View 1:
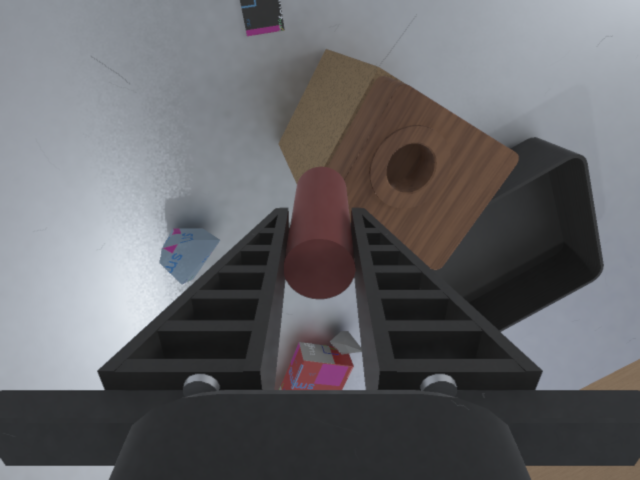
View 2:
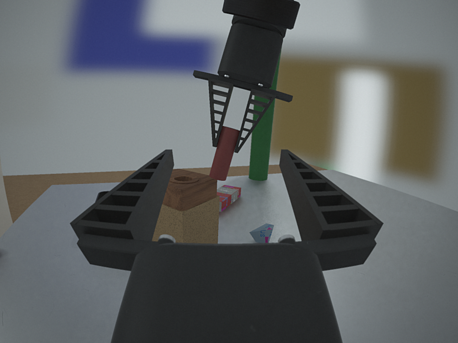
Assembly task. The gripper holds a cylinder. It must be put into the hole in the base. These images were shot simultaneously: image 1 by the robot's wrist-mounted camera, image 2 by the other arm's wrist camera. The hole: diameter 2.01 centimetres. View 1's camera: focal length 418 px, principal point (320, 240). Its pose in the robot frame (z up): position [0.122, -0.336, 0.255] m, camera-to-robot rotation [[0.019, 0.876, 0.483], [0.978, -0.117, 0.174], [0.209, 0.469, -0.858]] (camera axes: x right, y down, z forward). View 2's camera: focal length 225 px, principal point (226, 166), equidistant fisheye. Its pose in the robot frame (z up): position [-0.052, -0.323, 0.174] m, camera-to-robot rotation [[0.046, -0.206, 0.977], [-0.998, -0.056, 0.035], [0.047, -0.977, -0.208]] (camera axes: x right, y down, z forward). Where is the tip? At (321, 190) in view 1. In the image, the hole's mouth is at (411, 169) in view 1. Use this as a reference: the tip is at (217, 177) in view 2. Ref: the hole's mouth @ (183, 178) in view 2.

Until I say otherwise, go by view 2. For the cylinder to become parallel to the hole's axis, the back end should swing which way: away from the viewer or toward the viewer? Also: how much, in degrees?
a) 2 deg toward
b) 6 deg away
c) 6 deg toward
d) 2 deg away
d
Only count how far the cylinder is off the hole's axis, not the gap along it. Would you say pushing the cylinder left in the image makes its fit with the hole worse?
No
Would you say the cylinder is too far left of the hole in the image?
No
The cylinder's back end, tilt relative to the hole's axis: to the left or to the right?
right
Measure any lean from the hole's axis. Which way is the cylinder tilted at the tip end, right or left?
Left
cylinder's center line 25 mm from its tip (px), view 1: (320, 220)
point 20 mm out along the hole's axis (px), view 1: (434, 187)
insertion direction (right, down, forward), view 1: [-0.21, -0.47, 0.86]
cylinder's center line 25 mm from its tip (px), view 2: (223, 155)
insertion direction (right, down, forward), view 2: [-0.05, 0.98, 0.21]
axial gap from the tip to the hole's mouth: 2.2 mm
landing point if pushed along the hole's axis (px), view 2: (217, 179)
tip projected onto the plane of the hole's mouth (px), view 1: (320, 188)
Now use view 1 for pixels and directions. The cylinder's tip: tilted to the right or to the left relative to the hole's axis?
right
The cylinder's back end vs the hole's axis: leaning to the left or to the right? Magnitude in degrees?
13 deg left
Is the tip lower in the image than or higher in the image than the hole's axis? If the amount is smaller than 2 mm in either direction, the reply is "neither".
lower
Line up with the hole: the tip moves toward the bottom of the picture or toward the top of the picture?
up
